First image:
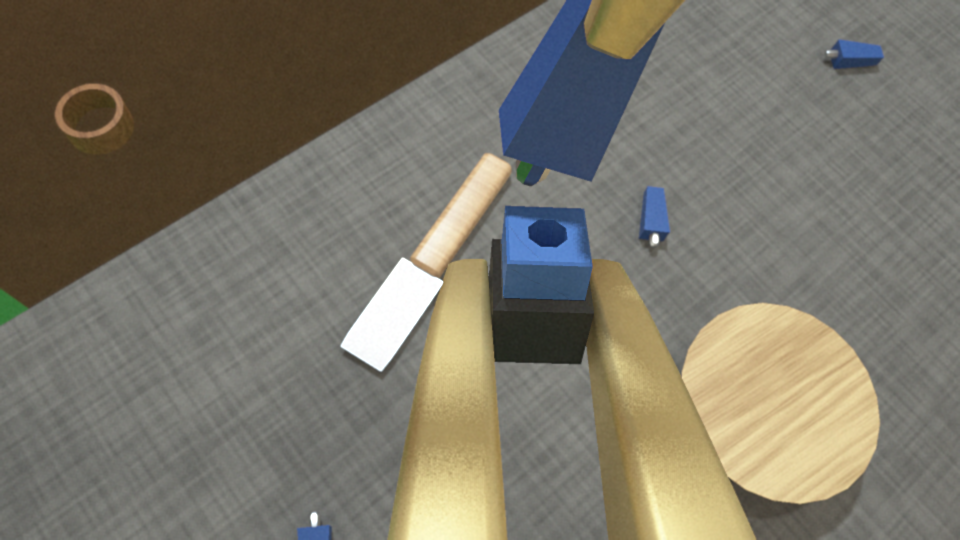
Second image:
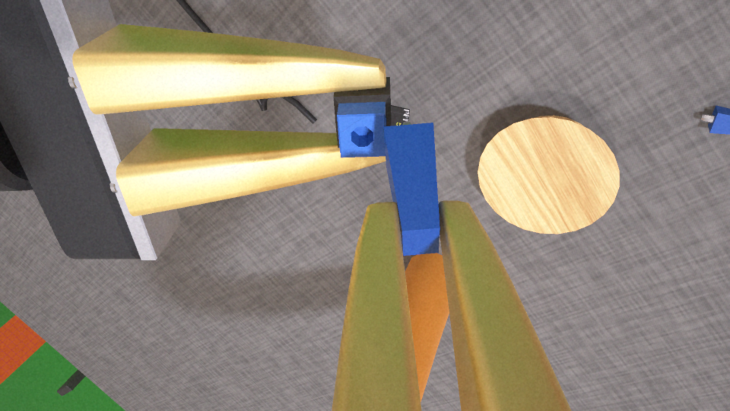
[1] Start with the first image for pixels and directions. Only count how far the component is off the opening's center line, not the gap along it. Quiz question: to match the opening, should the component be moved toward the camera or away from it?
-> Toward it
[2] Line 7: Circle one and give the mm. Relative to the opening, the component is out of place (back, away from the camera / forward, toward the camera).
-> Back, away from the camera, 11 mm
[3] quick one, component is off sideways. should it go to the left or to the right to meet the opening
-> to the right
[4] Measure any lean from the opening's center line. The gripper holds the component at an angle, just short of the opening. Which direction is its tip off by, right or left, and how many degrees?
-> Left, 18 degrees
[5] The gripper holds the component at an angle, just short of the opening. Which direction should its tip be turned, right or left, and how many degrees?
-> Right, 18 degrees
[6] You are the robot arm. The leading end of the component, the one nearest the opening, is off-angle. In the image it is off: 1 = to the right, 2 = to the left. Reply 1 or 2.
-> 2
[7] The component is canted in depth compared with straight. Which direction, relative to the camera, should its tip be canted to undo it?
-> Away from the camera
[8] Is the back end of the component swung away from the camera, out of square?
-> Yes
